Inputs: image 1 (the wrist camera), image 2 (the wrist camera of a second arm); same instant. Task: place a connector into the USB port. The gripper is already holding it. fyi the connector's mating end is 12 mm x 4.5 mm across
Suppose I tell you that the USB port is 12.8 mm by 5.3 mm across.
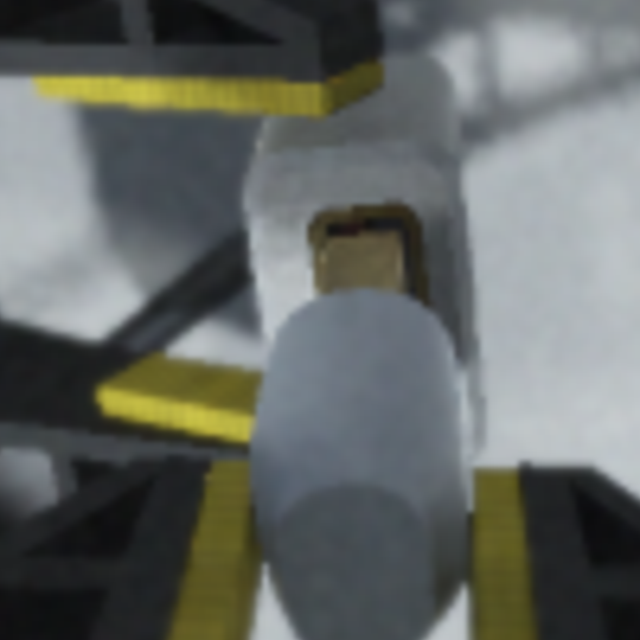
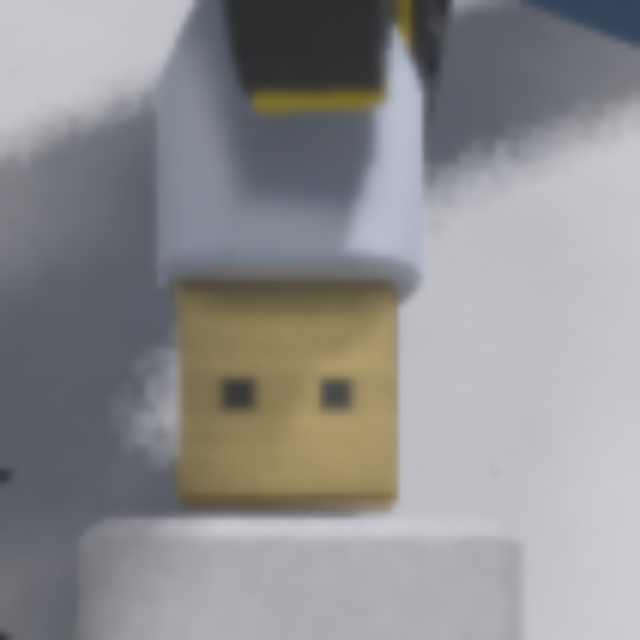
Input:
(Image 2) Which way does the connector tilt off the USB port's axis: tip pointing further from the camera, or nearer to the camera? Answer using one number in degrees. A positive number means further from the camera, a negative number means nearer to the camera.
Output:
0
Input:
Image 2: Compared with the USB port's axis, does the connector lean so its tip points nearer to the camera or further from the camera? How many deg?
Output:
0°
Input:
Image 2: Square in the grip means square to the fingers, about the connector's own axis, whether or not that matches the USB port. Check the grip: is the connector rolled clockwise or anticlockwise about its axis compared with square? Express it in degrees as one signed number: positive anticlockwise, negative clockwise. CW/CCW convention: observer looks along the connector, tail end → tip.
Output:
7
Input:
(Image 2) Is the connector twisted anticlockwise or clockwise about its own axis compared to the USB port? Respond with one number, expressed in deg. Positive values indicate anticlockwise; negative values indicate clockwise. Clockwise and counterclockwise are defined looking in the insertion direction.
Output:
0
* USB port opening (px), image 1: (375, 315)
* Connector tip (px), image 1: (374, 324)
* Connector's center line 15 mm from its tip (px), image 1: (366, 434)
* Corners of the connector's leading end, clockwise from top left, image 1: (325, 236), (400, 229), (420, 407), (350, 414)
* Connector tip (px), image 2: (289, 505)
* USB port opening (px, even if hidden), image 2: (289, 535)
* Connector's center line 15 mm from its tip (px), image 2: (289, 238)
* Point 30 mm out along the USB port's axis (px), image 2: (292, 8)
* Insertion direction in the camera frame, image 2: [0.00, 1.00, -0.10]
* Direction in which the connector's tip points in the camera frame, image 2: [0.00, 1.00, -0.10]
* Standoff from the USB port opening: 1.6 mm
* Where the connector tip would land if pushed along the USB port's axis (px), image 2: (288, 535)
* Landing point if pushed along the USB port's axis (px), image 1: (375, 314)
